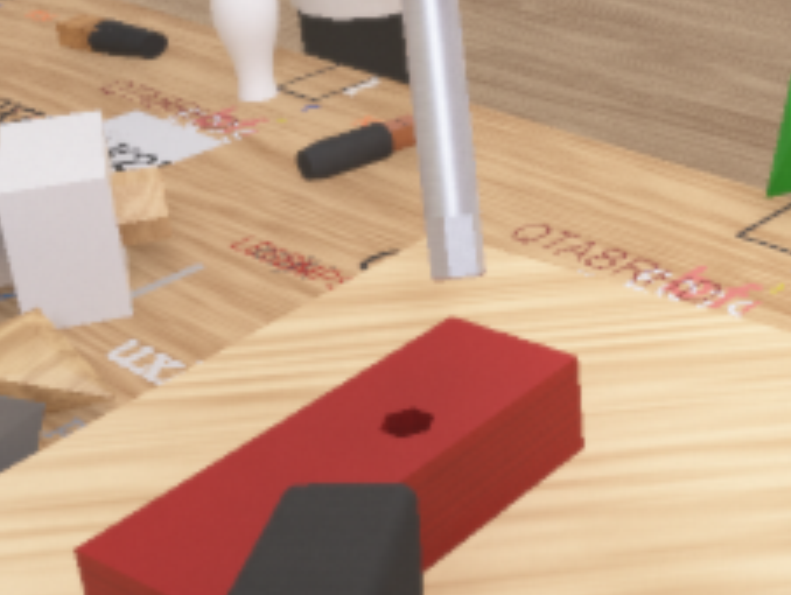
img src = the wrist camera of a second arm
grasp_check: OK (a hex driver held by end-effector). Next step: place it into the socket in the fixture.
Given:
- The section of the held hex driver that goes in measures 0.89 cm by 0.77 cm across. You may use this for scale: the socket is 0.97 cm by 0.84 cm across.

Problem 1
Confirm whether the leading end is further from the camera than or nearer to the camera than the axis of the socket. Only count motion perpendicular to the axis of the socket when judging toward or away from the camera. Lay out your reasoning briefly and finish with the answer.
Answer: Leading end at (459,278), socket at (407,422)
Gap along the axis ≈ 28.0 mm
Pushed straight in, it lands at (474,428)
Its miss has a component of 14.5 px nearer to the camera
Scale that way ≈ 3.13 px/mm
Offset = 14.5 / 3.13 = 4.6 mm
So: Nearer
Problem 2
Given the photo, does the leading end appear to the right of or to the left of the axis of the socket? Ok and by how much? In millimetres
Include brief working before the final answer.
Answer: Leading end at (459,278), socket at (407,422)
Gap along the axis ≈ 28.0 mm
Pushed straight in, it lands at (474,428)
Its miss has a component of 66.1 px to the right
Scale that way ≈ 6.07 px/mm
Offset = 66.1 / 6.07 = 10.9 mm
So: 10.9 mm right
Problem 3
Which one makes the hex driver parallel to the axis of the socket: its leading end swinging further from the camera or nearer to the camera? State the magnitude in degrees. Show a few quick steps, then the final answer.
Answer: If it were straight, the hex driver would be seen about 64° from end-on
It's seen about 87° from end-on
Its tail end leans 87 - 64 = 23° further from the camera, so its leading end points nearer to the camera
So: 23° further
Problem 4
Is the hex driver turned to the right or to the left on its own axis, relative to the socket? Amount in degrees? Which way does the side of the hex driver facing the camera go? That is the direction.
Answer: Hard to tell from this view: probably between 13° left and 16° right. A closer look or another angle would help.
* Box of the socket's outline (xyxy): [379, 408, 433, 437]
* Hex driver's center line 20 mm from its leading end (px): (445,153)
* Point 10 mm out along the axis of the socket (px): (400,371)
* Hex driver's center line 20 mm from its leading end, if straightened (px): (447,162)
